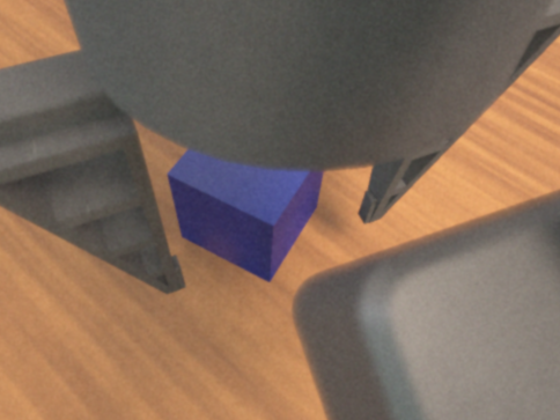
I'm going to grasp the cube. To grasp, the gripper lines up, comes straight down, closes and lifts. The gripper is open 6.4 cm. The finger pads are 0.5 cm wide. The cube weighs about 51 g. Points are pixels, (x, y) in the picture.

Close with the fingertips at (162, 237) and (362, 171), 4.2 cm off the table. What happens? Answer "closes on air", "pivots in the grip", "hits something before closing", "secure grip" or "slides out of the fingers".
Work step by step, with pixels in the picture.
Way in: clear.
Between the pads: nothing. They close 0.4 cm short of it.
Answer: closes on air
